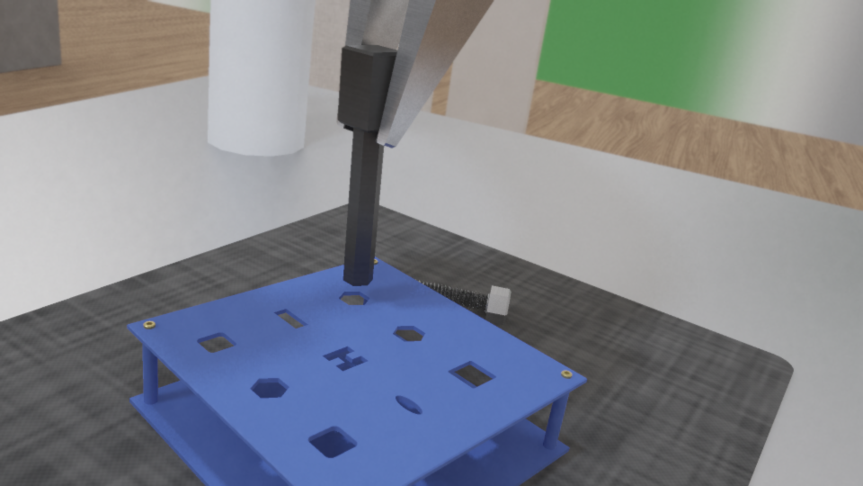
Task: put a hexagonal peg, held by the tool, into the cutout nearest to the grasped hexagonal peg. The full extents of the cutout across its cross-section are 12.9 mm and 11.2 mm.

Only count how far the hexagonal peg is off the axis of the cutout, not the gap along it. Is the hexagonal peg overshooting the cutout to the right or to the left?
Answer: right

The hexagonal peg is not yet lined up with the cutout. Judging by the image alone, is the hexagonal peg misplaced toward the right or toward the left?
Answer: Toward the right
